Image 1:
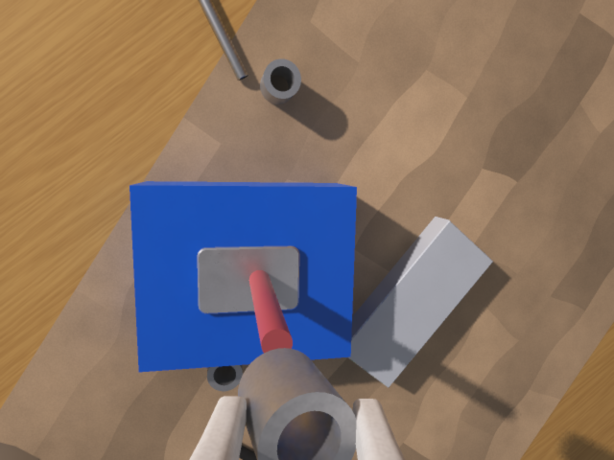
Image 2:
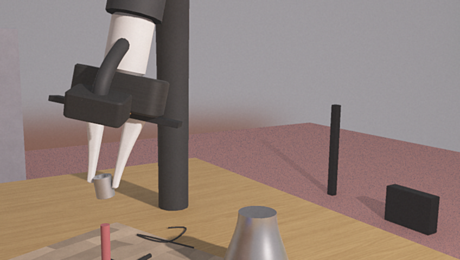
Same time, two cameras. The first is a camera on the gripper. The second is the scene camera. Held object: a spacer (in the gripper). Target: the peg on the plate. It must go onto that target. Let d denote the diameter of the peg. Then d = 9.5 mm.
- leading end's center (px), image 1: [279, 388]
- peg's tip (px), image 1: [277, 344]
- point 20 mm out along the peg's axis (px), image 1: [286, 377]
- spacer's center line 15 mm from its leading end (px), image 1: [299, 424]
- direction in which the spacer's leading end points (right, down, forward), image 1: [-0.31, -0.09, 0.94]
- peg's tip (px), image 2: [105, 224]
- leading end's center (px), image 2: [105, 196]
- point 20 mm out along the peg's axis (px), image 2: [104, 206]
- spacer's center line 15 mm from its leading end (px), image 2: [103, 182]
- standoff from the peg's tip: 32.3 mm
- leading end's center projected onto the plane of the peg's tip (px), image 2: [106, 226]
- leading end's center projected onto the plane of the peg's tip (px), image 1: [266, 331]
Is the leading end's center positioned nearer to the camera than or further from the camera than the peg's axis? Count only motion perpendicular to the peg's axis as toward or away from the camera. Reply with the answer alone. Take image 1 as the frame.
nearer
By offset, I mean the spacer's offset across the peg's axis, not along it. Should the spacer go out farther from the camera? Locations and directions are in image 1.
Yes
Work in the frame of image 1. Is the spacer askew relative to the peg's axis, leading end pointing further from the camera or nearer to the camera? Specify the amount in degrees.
2° further
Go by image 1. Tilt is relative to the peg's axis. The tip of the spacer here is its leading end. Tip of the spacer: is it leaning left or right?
Left.
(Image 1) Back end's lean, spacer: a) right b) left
a
